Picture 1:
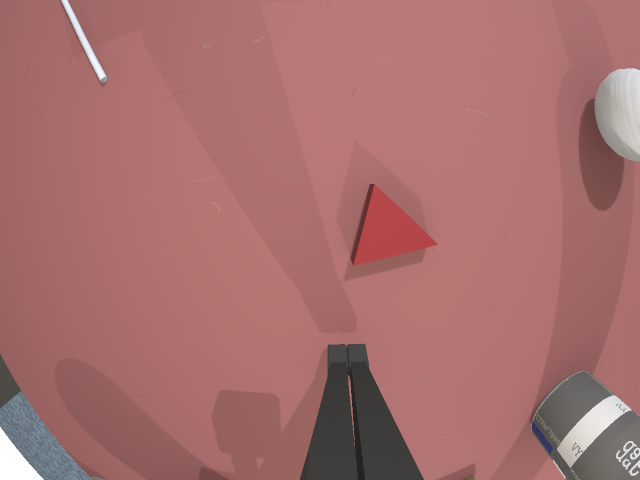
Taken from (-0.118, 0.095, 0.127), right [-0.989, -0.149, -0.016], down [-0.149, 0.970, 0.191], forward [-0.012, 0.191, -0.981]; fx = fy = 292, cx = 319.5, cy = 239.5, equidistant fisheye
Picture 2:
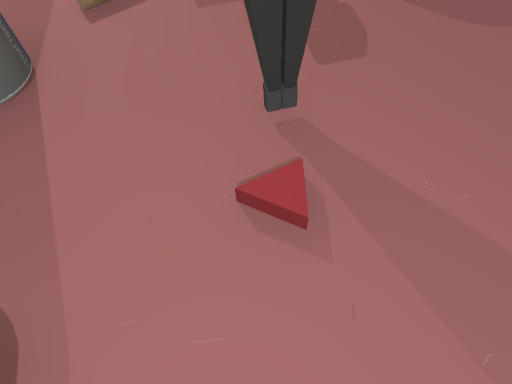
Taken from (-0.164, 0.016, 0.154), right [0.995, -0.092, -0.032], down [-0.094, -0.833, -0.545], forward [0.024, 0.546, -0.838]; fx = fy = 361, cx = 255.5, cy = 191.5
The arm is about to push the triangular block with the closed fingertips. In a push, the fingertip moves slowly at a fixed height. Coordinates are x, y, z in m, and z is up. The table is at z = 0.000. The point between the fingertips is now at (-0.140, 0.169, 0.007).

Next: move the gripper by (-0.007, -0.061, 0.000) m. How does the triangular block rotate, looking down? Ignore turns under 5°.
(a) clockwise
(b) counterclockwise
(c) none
a
